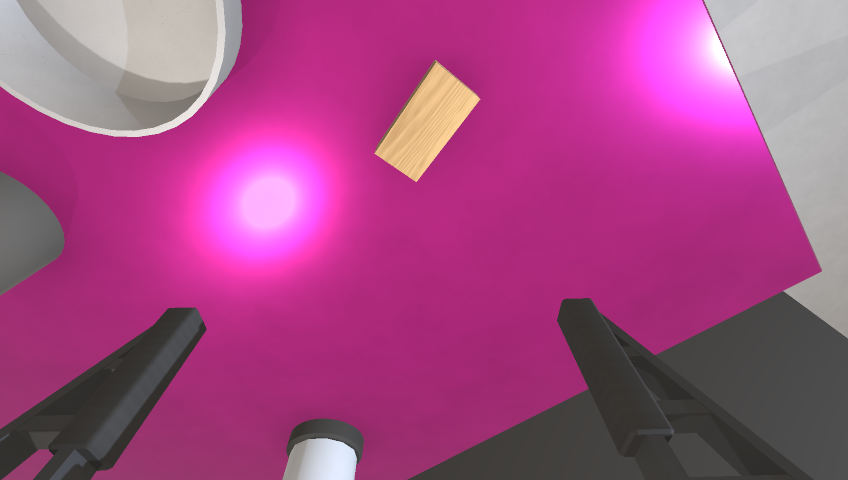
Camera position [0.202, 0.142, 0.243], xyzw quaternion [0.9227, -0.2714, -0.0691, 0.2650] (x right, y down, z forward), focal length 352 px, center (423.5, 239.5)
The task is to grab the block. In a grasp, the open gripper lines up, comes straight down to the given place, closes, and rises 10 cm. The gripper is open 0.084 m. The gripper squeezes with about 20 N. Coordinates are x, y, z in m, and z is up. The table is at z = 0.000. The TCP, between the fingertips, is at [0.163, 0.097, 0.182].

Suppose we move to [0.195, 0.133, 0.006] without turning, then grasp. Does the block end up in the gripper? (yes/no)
no

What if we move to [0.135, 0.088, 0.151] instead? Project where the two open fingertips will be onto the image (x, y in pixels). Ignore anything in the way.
[215, 302] and [461, 296]

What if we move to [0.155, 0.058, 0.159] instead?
[313, 347] and [554, 341]

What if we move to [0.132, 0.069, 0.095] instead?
[295, 252] and [462, 249]

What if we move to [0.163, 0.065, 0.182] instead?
[296, 387] and [599, 380]

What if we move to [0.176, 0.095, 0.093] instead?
[330, 164] and [519, 160]

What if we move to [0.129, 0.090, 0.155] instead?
[193, 315] and [443, 310]
